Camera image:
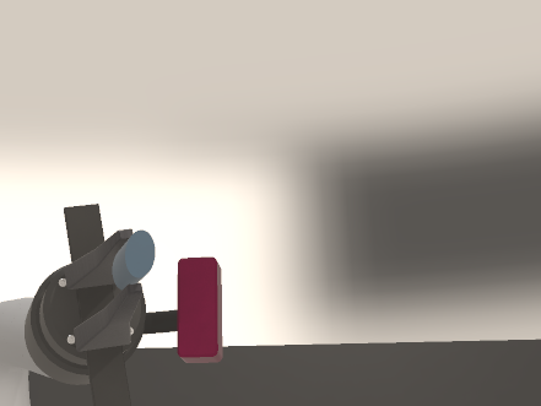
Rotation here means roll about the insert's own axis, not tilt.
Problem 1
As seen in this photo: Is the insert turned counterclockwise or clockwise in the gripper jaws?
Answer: clockwise
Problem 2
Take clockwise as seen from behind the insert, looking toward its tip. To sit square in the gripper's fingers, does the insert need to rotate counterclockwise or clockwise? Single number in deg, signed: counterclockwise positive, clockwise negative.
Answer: -15.3
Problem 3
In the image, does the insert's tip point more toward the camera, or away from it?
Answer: toward
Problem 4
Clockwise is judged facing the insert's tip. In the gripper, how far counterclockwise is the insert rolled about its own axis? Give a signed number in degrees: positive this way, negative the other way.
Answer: -15.3
